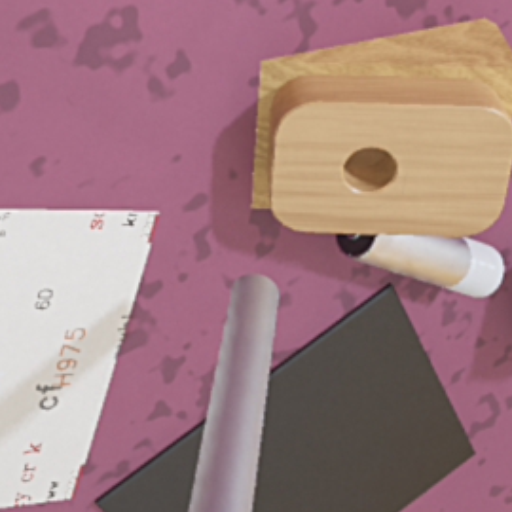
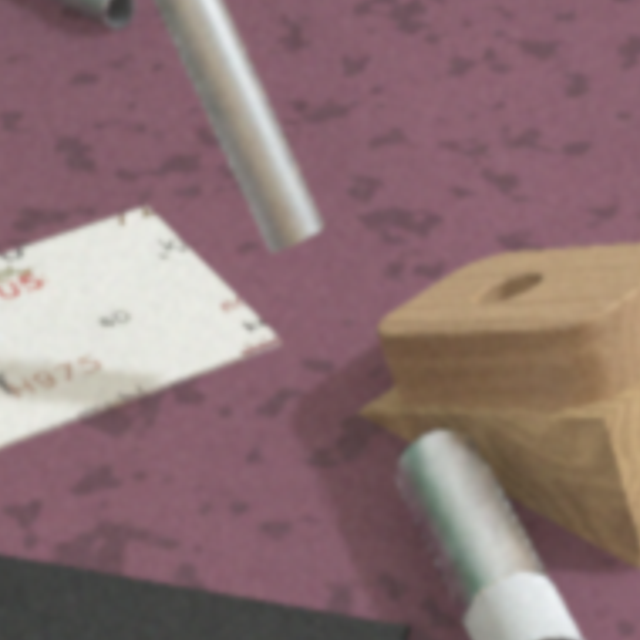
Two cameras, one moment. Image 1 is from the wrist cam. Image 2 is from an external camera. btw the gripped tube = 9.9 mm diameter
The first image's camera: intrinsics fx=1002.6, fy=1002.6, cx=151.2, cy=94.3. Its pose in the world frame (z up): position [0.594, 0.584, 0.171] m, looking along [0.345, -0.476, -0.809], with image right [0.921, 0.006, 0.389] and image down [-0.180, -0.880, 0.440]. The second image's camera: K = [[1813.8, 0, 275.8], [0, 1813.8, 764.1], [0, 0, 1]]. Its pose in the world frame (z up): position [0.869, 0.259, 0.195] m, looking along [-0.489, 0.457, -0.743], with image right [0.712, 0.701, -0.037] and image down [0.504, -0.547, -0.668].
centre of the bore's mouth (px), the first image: (369, 170)
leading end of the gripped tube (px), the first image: (254, 292)
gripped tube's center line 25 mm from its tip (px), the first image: (241, 377)
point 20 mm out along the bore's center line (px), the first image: (384, 225)
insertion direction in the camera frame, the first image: [0.05, -0.47, 0.88]
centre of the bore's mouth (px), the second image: (507, 288)
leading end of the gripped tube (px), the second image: (297, 239)
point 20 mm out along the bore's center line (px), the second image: (472, 171)
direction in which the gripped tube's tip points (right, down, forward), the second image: [0.43, 0.83, 0.35]
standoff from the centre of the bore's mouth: 18 mm
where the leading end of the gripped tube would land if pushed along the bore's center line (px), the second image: (333, 341)
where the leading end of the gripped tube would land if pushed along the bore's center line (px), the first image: (251, 239)
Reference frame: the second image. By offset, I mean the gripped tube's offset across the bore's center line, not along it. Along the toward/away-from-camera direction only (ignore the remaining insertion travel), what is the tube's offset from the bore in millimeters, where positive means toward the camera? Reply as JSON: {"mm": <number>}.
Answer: {"mm": -6}
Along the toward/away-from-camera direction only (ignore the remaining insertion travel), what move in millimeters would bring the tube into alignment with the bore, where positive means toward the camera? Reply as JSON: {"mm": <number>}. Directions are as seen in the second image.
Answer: {"mm": 6}
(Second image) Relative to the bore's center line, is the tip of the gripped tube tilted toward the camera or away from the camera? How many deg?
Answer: toward, 6°
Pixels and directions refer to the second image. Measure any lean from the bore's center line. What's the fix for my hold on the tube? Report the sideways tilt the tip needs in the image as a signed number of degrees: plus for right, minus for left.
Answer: -5°
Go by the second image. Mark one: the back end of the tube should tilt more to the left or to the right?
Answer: right
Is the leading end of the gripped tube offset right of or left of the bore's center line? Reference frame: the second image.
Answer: left
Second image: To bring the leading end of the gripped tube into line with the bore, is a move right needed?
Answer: yes
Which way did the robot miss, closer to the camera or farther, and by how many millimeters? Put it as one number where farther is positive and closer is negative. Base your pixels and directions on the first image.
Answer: +14 mm
